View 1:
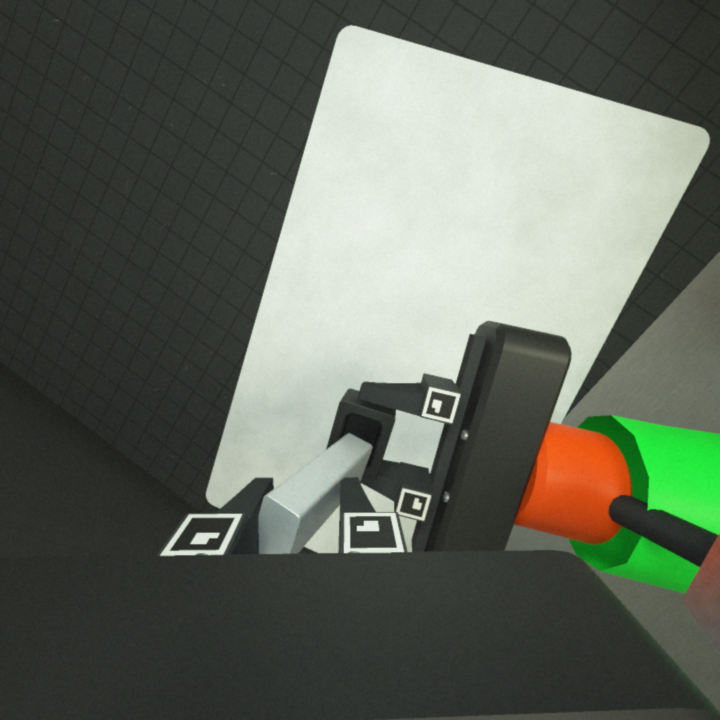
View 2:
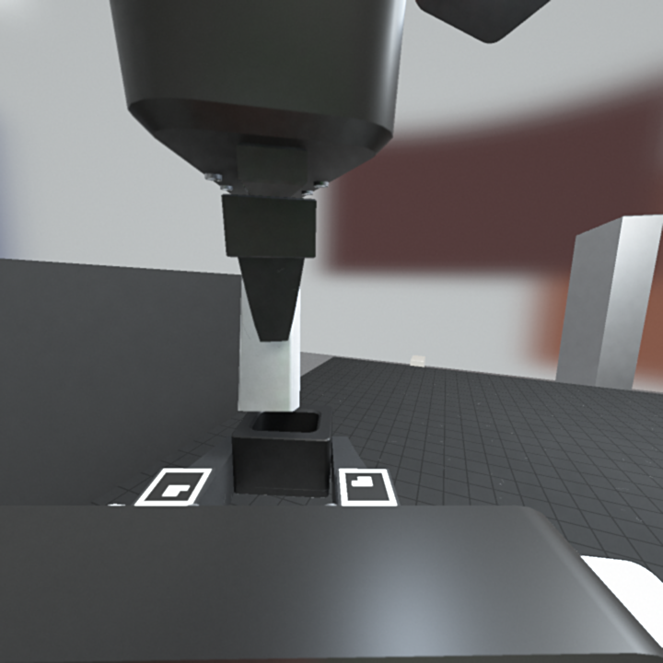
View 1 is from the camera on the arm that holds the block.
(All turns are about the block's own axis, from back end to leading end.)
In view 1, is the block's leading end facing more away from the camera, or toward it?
away

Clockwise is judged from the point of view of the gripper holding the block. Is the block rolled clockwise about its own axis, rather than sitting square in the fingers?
yes

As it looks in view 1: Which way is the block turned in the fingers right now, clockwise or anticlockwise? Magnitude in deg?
clockwise, 18 degrees

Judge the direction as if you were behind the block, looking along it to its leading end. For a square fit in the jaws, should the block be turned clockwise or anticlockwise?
anticlockwise
